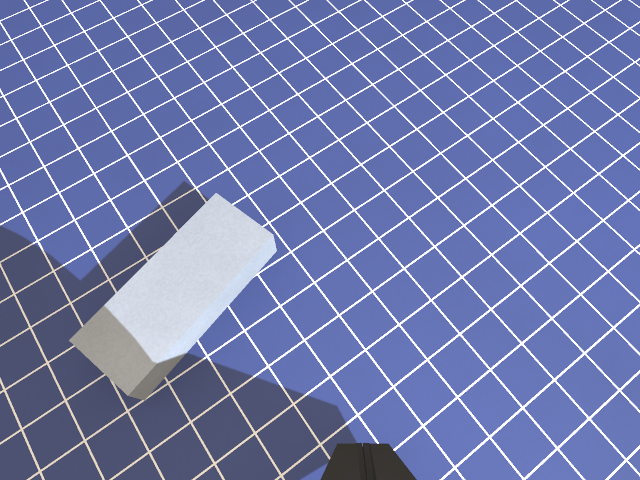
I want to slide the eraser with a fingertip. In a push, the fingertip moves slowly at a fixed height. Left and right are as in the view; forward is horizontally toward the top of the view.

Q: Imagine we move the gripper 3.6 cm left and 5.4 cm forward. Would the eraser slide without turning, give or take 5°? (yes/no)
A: no

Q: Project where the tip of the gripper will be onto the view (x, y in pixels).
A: (228, 242)

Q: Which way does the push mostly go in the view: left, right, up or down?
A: up

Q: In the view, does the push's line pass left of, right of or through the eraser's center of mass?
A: Right of it

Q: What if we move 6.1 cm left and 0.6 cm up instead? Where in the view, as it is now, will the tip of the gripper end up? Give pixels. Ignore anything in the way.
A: (93, 451)

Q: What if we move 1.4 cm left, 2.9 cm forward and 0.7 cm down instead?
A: (303, 336)

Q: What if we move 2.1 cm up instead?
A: (370, 452)
